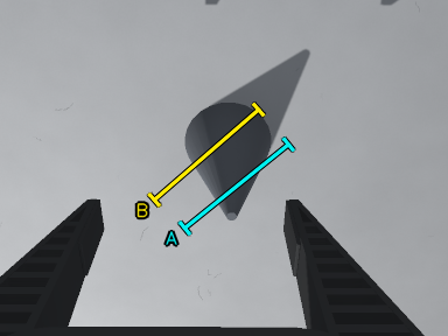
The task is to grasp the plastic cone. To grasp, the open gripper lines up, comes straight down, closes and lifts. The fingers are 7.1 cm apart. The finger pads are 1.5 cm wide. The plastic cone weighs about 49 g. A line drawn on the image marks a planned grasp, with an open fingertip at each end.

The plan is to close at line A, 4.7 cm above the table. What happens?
It's held firmly, and lifts cleanly.
